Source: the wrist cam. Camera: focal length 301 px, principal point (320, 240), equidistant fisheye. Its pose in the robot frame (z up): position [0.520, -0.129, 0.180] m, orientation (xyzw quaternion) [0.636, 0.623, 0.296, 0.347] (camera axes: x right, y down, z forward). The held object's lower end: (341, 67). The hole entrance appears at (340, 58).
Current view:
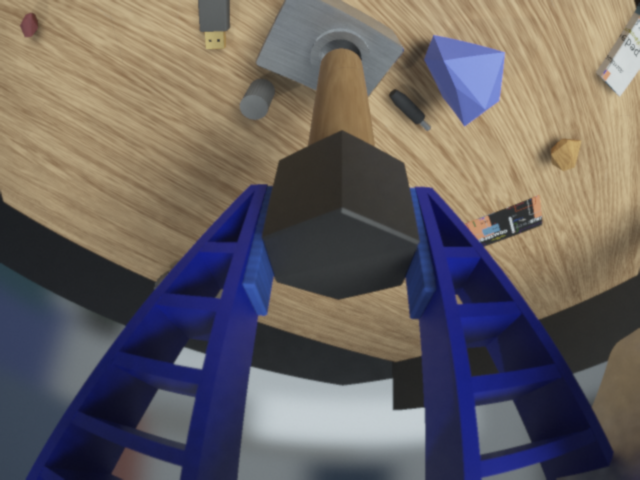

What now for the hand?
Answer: It's lined up and straight, so push it straight in.

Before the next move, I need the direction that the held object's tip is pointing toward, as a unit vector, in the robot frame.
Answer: [0.01, 0.00, -1.00]

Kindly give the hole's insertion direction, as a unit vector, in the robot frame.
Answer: [0.00, 0.00, -1.00]

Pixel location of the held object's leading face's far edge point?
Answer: (341, 83)

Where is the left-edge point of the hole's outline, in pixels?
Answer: (318, 58)

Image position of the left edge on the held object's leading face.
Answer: (322, 67)

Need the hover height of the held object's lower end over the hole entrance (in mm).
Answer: 11 mm

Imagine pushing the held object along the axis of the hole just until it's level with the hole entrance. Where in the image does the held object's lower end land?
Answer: (341, 58)
